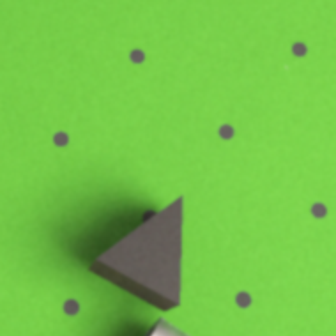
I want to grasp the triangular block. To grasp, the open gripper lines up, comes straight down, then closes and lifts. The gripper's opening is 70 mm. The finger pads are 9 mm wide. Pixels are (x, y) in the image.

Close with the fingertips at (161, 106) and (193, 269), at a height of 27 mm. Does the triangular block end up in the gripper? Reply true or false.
false
